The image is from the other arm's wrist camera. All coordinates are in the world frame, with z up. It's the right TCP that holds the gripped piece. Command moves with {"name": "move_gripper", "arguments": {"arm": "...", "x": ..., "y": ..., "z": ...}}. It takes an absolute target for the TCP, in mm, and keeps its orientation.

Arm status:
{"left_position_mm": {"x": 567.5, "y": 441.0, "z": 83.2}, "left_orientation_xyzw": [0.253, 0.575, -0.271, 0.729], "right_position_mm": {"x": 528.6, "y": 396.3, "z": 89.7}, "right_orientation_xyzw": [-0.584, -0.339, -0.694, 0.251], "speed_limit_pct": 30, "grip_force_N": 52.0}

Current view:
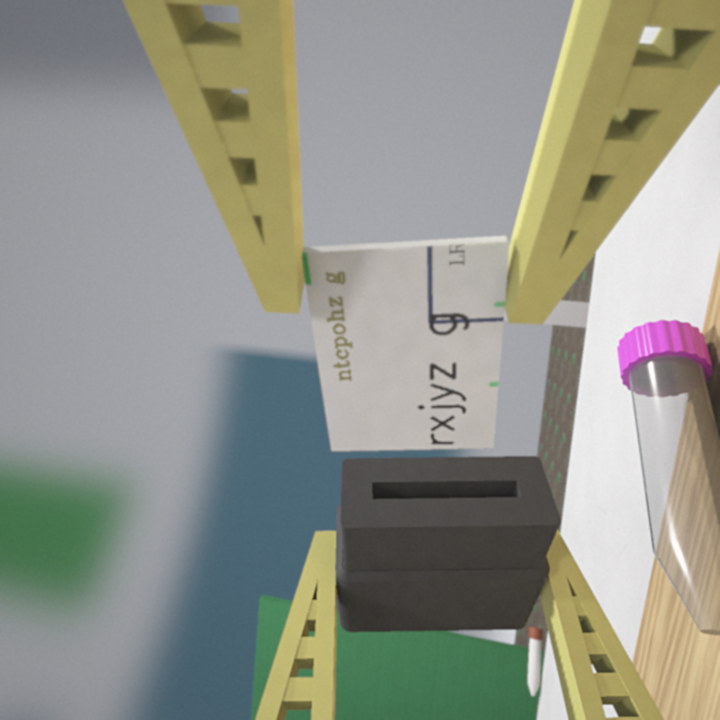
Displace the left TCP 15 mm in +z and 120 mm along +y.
{"name": "move_gripper", "arguments": {"arm": "left", "x": 567.5, "y": 561.0, "z": 98.2}}
